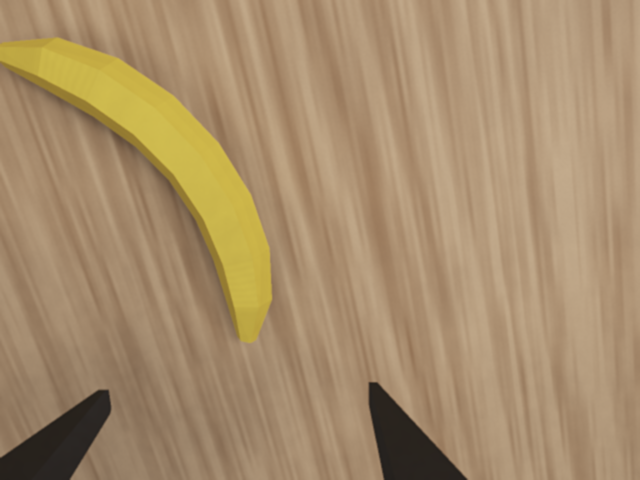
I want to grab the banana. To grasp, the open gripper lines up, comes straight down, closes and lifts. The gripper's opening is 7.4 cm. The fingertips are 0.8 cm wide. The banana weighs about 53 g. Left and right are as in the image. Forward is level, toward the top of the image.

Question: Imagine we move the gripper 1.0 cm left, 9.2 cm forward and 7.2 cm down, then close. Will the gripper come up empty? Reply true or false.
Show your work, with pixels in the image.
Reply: Open fingertips: (134, 80) and (325, 78)
Their height above the table: 1.3 cm
Way in: a finger hits the banana at (125, 87).
Answer: true

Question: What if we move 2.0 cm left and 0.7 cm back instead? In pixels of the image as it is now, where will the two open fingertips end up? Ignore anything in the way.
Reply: (43, 421) and (300, 414)

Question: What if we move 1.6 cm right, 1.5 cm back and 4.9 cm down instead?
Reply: (205, 358) and (390, 353)

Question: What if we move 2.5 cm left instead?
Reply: (22, 400) and (282, 393)

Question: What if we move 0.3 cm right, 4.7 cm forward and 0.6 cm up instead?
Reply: (88, 246) and (386, 240)

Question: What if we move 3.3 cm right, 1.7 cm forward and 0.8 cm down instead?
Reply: (227, 329) and (475, 322)

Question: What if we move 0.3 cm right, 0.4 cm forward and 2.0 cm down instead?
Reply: (143, 350) and (369, 344)

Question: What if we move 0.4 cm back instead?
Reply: (112, 411) and (368, 404)
